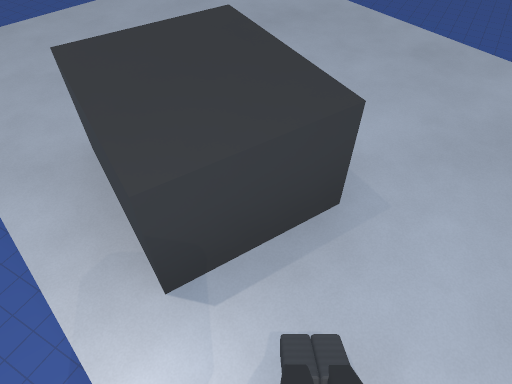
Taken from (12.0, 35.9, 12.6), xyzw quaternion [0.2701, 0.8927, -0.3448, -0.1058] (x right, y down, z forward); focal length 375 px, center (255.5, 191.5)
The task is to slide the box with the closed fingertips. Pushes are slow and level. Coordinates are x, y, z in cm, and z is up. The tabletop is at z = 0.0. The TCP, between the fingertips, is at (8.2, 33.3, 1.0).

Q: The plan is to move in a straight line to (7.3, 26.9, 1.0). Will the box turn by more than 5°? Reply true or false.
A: false
